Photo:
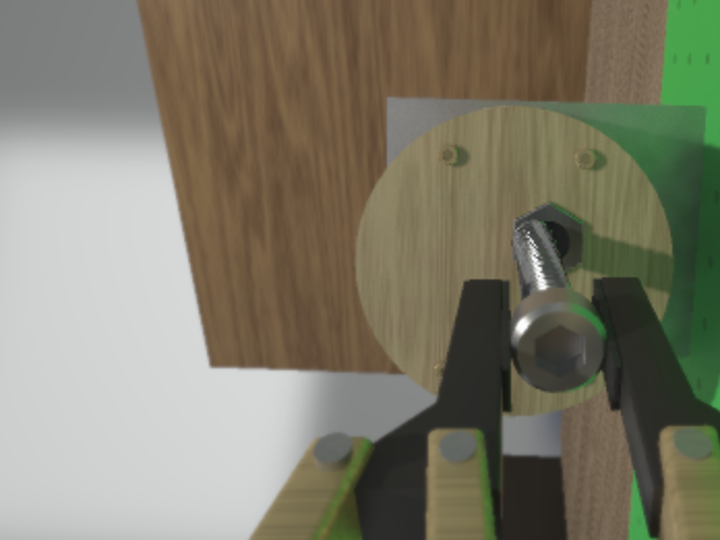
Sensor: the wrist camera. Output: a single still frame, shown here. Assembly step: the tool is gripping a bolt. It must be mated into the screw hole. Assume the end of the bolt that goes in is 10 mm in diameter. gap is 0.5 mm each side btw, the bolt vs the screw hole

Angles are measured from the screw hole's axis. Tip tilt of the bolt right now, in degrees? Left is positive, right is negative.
+2°

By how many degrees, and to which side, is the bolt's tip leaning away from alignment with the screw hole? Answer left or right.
2 degrees, left

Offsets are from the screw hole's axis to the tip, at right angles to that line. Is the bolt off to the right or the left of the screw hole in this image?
The left

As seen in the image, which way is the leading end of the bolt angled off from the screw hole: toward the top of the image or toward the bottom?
top

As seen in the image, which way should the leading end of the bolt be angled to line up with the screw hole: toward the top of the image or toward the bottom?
bottom

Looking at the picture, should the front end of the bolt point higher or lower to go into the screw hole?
lower

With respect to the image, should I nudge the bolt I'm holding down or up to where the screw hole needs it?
down

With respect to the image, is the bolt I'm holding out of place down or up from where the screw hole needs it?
up
